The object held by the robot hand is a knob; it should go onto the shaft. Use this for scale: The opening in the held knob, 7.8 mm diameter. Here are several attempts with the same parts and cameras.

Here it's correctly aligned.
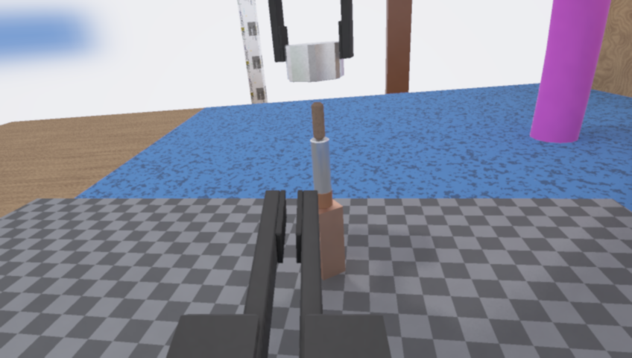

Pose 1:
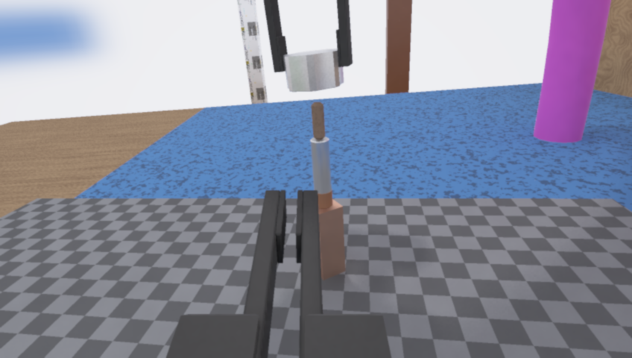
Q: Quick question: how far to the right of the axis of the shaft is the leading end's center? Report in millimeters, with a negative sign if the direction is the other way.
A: -0.4

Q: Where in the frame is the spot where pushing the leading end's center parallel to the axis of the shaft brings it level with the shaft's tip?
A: (316, 102)
